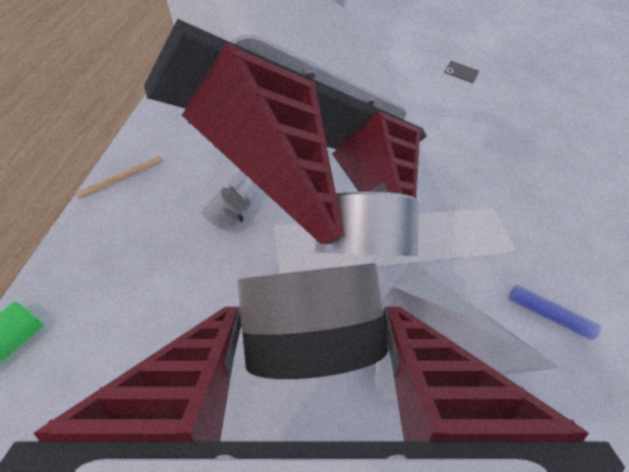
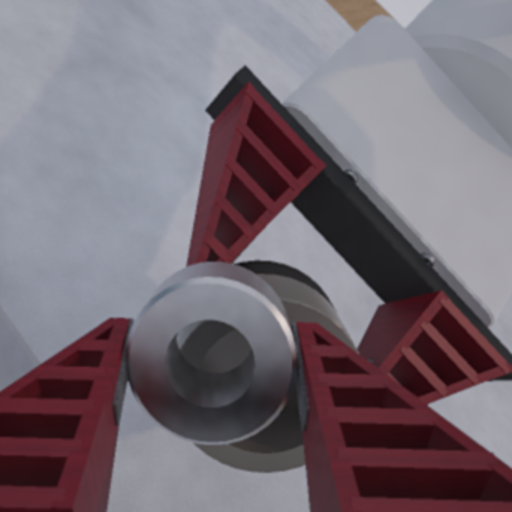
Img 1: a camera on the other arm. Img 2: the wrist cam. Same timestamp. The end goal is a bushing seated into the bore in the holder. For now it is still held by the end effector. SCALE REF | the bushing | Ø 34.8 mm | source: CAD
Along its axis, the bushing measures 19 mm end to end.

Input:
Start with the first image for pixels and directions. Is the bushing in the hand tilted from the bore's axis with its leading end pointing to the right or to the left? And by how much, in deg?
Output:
left, 9 deg
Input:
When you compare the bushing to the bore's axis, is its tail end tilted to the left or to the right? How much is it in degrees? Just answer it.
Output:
right, 9 deg
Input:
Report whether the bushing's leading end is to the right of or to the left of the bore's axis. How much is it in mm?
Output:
right, 20.6 mm
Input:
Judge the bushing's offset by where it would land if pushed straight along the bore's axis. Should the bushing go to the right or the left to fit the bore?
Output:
It should go to the left.
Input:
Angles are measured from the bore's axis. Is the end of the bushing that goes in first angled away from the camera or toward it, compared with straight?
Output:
away
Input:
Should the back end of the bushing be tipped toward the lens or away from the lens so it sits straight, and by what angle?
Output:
Away from the lens, 2°
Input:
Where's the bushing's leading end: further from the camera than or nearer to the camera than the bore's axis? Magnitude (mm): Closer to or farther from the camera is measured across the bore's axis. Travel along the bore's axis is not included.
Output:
nearer, 0.3 mm
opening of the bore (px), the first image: (307, 270)
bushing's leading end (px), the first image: (365, 254)
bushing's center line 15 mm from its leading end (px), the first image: (366, 210)
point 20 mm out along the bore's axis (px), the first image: (300, 213)
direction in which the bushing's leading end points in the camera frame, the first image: [-0.04, 1.00, -0.04]
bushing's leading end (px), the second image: (214, 335)
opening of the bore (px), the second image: (267, 389)
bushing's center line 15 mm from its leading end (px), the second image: (210, 357)
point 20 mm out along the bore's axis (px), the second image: (277, 440)
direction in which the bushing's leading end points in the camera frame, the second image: [0.07, -0.09, 0.99]
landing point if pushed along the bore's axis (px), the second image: (214, 329)
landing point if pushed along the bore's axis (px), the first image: (366, 263)
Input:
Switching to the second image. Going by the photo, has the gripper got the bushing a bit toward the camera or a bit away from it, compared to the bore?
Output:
A bit toward the camera, 17.4 mm.
